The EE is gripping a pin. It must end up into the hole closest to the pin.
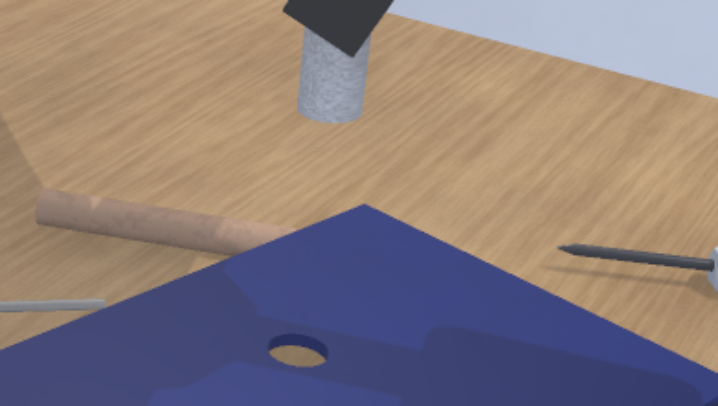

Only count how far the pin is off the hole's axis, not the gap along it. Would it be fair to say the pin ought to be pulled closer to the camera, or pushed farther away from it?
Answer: pulled
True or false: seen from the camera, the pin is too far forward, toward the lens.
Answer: False
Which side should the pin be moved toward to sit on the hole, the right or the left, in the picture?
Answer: right
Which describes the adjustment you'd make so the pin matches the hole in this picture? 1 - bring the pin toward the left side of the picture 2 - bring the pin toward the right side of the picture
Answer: 2
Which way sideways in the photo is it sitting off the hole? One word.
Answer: left
